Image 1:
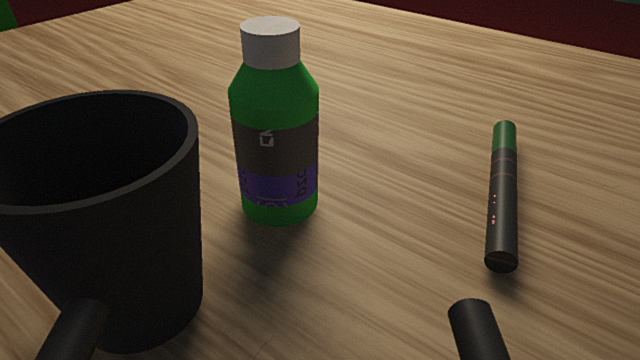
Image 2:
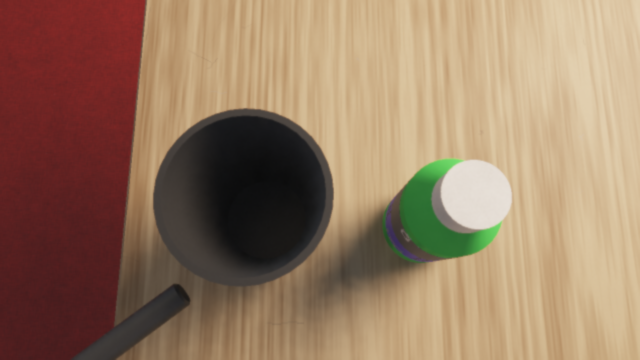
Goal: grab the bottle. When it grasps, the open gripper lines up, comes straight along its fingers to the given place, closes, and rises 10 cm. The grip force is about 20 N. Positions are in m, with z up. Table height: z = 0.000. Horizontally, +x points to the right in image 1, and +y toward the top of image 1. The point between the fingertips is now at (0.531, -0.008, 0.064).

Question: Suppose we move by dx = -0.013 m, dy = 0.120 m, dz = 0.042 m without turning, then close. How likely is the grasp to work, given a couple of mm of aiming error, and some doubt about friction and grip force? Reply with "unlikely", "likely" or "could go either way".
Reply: could go either way

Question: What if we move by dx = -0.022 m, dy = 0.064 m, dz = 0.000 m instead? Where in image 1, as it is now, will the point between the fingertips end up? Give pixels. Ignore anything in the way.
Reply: (237, 176)

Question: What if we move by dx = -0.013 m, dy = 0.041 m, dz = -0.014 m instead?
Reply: (255, 240)

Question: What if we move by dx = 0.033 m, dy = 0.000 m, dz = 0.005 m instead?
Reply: (393, 298)

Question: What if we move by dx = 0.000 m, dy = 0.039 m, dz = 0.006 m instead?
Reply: (287, 205)
